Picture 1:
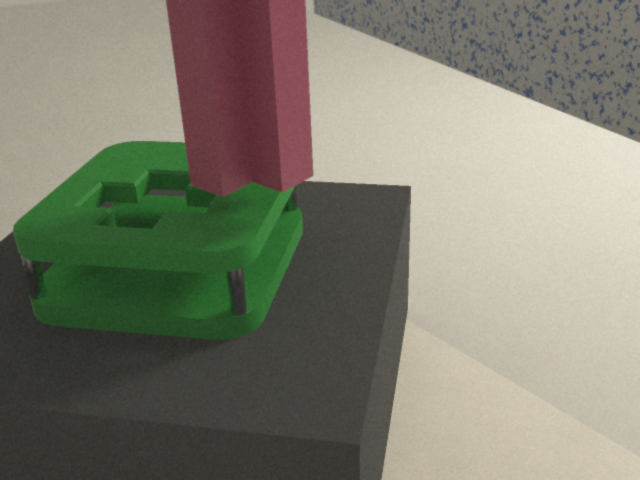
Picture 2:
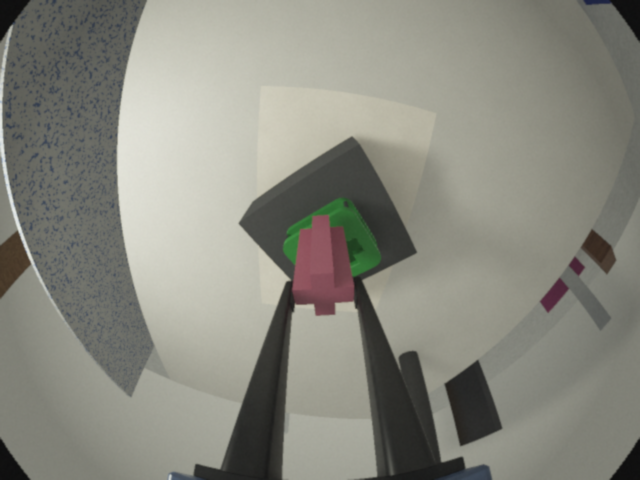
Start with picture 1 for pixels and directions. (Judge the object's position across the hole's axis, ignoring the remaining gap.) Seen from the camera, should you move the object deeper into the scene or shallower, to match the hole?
Deeper

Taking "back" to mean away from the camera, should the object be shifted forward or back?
back

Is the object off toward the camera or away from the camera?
toward the camera

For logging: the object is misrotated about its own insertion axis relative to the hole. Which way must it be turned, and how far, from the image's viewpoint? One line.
counterclockwise 29 degrees

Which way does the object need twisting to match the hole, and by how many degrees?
Counterclockwise, 29°

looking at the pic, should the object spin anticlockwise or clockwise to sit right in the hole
anticlockwise

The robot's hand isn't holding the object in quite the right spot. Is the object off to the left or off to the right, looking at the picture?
It's off to the right.
